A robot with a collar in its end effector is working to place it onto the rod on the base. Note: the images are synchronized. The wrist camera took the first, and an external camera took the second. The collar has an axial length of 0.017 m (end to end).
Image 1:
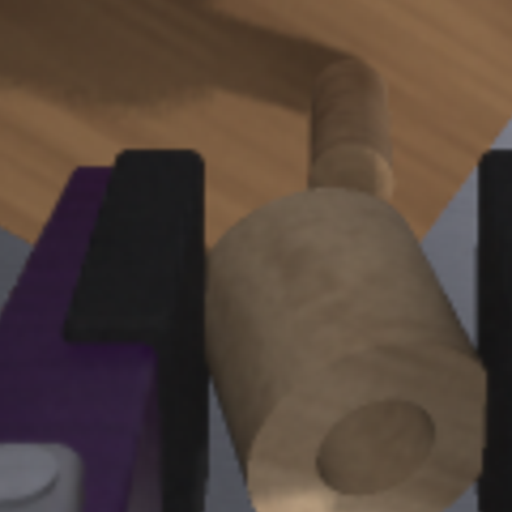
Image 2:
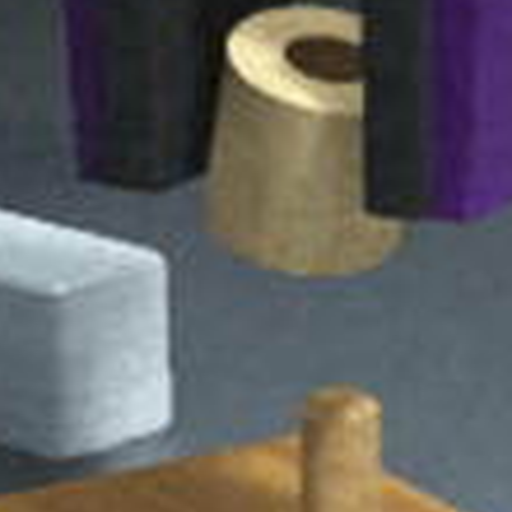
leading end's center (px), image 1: (305,283)
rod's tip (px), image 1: (351,191)
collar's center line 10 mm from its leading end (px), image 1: (345,376)
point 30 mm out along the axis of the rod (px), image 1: (354,402)
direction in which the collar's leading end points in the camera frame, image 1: [-0.29, -0.42, 0.86]
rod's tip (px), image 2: (338,393)
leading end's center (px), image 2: (301,221)
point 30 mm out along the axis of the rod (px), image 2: (328,68)
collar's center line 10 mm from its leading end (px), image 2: (318,126)
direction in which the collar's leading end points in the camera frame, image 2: [-0.19, 0.81, 0.55]
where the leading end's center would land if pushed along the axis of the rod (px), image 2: (306,387)
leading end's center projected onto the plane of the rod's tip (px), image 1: (309,186)

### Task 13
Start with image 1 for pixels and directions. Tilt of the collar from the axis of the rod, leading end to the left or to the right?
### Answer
left

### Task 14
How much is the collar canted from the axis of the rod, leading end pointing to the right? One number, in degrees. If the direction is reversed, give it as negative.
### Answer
-17

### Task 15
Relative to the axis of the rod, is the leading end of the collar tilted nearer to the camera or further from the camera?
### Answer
nearer

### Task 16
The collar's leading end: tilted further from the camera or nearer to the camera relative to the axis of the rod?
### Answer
nearer

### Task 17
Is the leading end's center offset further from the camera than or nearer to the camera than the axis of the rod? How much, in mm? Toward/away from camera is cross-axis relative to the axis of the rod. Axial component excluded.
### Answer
0 mm
